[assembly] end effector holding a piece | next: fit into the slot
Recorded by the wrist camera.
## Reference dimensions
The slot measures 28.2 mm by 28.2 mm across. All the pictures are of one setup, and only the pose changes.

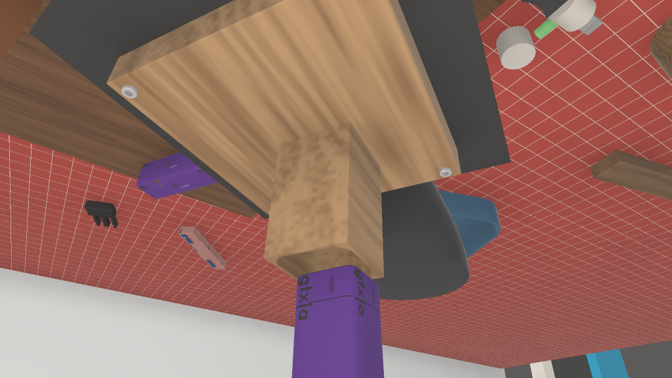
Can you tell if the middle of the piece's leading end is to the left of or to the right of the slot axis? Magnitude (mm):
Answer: Right, 5 mm
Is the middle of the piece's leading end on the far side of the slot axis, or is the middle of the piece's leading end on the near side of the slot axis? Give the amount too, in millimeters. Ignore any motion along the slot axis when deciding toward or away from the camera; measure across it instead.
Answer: Far side, 8 mm
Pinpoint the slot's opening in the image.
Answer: (326, 268)
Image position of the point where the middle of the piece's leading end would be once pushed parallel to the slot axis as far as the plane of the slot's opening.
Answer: (338, 277)
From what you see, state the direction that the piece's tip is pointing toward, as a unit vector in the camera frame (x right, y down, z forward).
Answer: [0.00, -0.82, 0.57]

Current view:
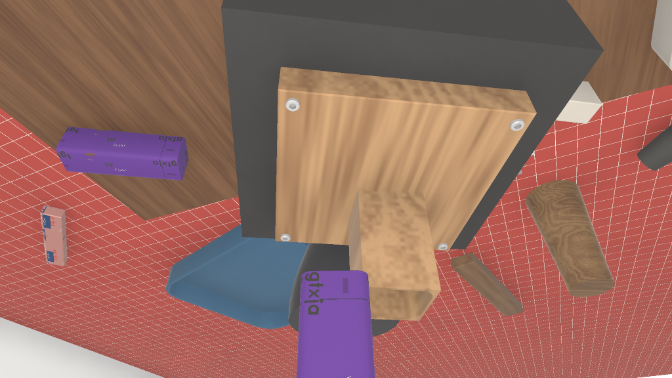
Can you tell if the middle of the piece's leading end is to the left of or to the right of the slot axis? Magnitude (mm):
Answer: Left, 22 mm
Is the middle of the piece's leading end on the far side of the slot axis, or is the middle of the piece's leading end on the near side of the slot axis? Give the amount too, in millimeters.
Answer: Near side, 26 mm
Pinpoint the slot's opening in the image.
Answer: (393, 305)
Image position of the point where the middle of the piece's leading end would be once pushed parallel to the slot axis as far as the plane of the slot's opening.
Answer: (334, 278)
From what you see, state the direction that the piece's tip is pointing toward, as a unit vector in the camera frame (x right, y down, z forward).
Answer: [-0.01, -0.77, 0.64]

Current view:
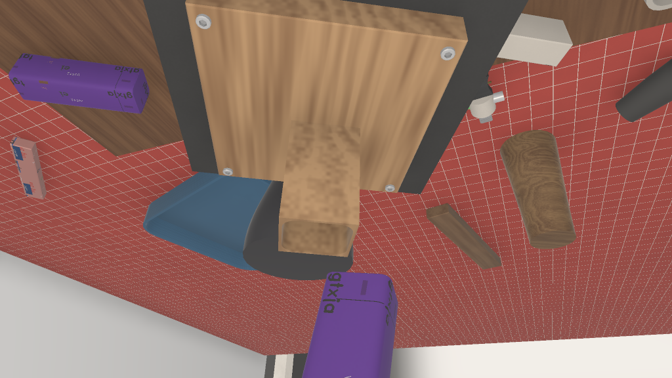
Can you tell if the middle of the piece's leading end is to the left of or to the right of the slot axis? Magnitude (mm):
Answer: Right, 19 mm
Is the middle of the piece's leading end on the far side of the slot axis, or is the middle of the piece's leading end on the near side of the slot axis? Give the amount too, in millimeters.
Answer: Near side, 7 mm
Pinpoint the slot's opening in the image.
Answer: (316, 238)
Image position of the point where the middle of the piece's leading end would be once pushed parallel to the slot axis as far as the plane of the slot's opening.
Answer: (363, 232)
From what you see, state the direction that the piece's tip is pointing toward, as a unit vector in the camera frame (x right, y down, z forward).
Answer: [0.20, -0.74, 0.65]

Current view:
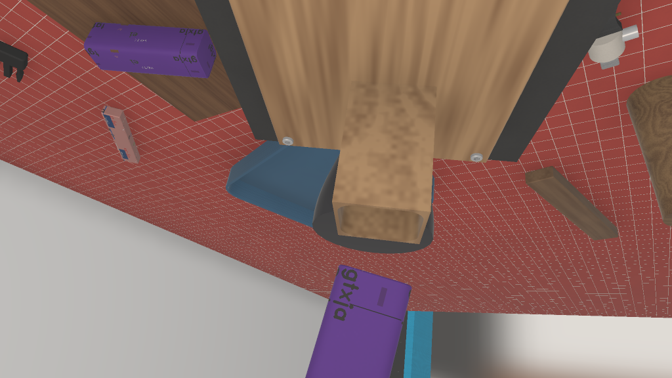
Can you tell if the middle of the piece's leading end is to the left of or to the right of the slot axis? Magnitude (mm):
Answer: 0 mm
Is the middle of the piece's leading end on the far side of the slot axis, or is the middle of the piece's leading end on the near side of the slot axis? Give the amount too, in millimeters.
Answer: Far side, 1 mm
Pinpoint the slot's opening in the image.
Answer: (379, 224)
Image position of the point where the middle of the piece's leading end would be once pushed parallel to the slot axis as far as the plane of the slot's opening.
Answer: (379, 226)
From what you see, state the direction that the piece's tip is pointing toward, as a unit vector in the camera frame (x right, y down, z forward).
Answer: [0.29, -0.92, 0.26]

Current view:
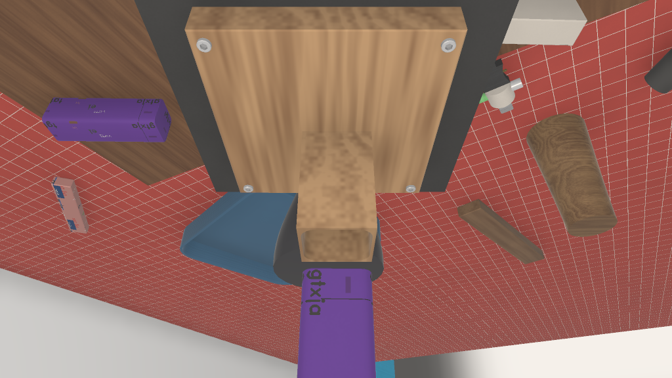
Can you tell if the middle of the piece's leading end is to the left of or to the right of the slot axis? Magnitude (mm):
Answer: 0 mm
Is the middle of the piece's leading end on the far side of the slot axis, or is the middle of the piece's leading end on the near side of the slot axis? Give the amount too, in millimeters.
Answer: Near side, 13 mm
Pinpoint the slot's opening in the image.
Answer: (336, 246)
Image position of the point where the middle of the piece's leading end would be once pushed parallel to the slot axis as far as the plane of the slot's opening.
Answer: (336, 231)
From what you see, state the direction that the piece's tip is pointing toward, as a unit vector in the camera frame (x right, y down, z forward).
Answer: [0.01, -0.83, 0.55]

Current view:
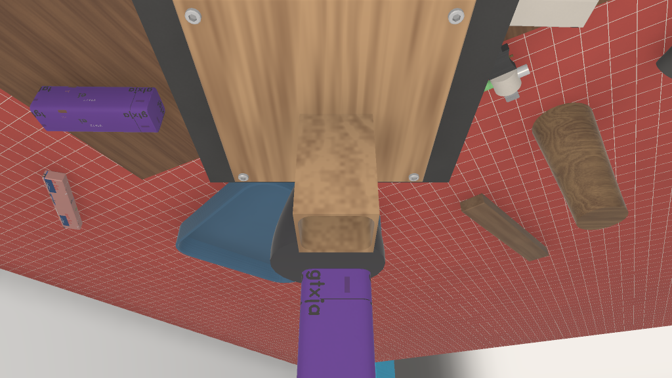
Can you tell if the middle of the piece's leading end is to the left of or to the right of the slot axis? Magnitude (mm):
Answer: 0 mm
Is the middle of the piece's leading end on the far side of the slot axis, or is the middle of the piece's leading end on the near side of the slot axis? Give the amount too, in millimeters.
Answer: 0 mm
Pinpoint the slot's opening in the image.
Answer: (336, 234)
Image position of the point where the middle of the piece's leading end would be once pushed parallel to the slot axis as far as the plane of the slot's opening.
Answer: (336, 234)
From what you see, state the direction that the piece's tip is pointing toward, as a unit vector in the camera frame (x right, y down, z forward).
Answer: [0.00, -0.82, 0.57]
